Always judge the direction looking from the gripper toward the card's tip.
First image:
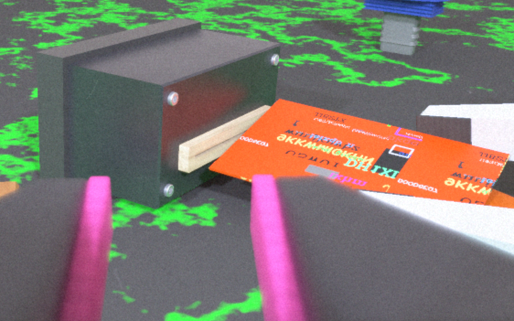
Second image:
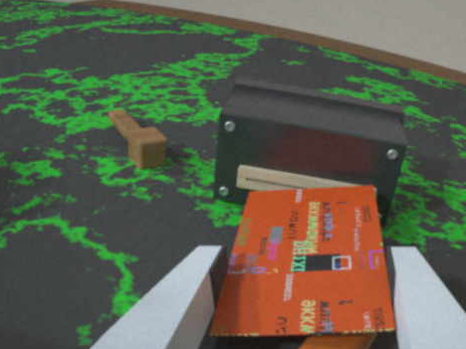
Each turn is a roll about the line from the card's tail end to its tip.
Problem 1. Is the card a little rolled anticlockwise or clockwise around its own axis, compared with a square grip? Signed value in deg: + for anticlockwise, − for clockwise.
2
